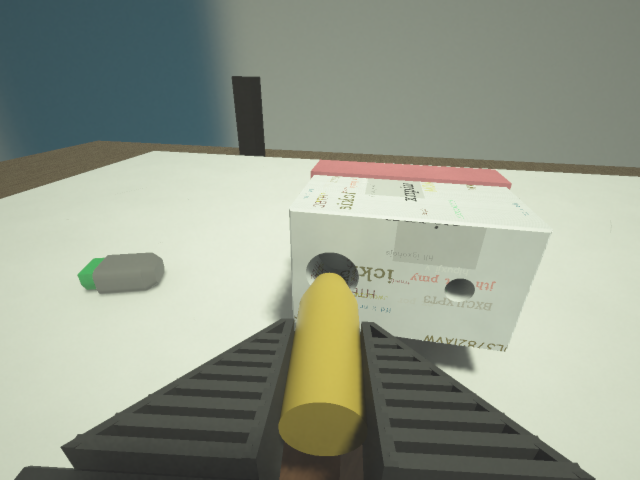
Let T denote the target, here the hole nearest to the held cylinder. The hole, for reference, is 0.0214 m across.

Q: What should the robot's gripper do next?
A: Tilt the held cylinder's rear end 8 degrees left, pivoting on its tip. Shift the held cylinder 0.21 cm farther from the camera. Then guide it straight in.
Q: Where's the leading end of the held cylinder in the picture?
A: (329, 286)
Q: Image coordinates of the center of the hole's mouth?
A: (332, 275)
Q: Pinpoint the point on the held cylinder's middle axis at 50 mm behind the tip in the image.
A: (323, 419)
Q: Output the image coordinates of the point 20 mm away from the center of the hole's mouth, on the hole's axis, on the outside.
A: (322, 307)
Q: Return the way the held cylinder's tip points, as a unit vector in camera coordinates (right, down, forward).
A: [0.05, -0.47, 0.88]
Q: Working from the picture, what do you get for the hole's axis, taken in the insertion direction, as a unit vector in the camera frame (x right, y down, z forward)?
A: [0.18, -0.44, 0.88]
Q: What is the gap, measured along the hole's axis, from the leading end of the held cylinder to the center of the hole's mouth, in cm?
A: 1.02 cm
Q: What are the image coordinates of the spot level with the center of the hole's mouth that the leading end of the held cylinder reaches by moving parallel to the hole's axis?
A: (333, 271)
